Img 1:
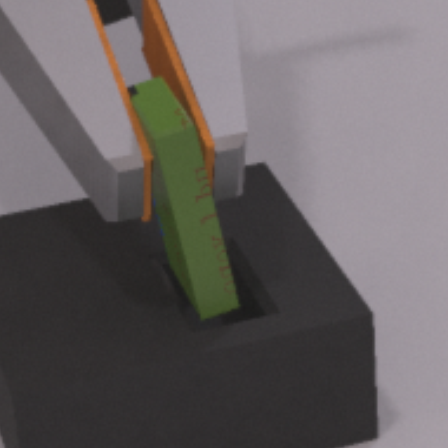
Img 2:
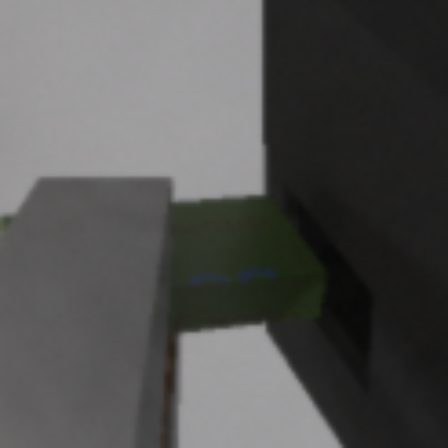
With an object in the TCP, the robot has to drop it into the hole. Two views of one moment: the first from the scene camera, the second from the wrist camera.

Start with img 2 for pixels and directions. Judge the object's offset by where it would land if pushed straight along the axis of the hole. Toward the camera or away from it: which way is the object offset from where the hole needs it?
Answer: Away

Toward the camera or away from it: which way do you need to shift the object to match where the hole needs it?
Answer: Toward

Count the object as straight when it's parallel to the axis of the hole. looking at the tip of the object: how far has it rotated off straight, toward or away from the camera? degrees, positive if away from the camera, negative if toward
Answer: +4°

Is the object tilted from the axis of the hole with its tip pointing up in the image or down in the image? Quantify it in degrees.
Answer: down, 7 degrees

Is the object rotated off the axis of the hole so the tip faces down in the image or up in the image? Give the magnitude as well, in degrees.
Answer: down, 7 degrees
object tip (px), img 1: (204, 288)
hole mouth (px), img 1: (212, 282)
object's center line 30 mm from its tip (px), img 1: (164, 131)
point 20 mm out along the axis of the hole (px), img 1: (203, 176)
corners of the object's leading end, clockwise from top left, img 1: (175, 268), (204, 257), (235, 308), (204, 319)
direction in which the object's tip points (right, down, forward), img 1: [0.17, 0.82, 0.55]
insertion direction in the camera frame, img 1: [0.04, 0.86, 0.51]
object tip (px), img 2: (297, 253)
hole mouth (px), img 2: (323, 283)
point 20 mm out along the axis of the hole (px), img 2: (166, 320)
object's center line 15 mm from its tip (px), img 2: (181, 264)
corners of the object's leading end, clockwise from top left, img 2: (274, 200), (328, 272), (322, 310), (269, 235)
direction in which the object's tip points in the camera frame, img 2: [0.92, -0.10, 0.38]
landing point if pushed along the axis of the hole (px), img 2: (310, 250)
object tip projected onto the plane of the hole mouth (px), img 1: (205, 297)
